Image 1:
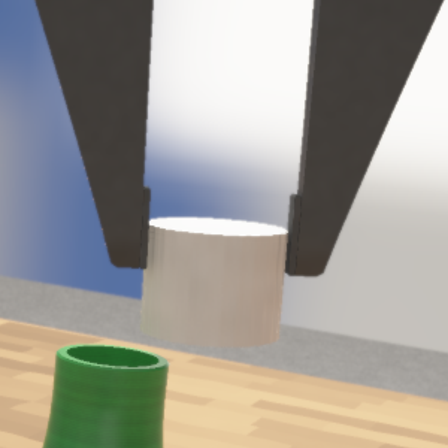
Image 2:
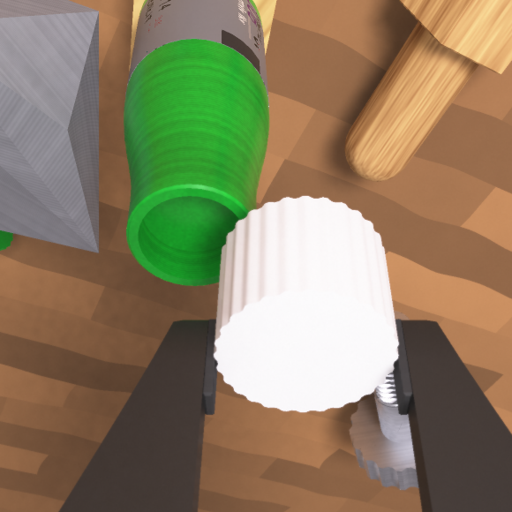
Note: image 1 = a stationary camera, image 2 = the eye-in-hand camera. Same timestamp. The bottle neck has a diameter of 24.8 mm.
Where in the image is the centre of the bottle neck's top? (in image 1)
[113, 356]
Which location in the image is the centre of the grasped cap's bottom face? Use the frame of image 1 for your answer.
[209, 333]
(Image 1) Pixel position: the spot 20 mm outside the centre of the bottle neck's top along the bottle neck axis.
[121, 264]
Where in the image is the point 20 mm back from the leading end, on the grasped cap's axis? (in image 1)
[216, 240]
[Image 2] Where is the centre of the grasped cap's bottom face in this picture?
[302, 262]
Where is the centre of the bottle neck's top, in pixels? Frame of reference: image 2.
[192, 240]
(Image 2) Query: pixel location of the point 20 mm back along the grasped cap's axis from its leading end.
[305, 343]
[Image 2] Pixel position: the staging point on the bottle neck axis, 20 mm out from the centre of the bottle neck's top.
[189, 315]
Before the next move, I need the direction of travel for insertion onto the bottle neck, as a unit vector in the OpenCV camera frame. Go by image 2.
[-0.05, -0.74, 0.67]
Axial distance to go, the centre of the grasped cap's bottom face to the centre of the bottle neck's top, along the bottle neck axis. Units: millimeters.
7.0 mm
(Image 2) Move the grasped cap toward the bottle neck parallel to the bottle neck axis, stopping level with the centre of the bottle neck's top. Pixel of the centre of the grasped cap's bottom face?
[299, 238]
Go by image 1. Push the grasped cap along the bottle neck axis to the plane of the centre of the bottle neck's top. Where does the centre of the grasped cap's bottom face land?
[205, 364]
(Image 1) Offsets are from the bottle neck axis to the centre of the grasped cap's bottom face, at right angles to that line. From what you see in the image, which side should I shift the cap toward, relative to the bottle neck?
The left
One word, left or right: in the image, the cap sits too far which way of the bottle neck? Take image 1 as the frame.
right
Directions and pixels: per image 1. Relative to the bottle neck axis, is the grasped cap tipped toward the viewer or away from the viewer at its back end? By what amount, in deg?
toward, 0.2°
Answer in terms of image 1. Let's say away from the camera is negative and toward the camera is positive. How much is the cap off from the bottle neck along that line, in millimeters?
-1.7 mm
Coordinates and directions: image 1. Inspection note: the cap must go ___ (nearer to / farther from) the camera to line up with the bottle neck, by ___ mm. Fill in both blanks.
Nearer to, 1.7 mm
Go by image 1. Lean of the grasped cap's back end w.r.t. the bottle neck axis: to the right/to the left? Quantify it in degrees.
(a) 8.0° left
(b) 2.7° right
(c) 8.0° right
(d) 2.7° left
d
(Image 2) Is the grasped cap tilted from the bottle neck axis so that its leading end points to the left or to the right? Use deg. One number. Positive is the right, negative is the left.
+2.8
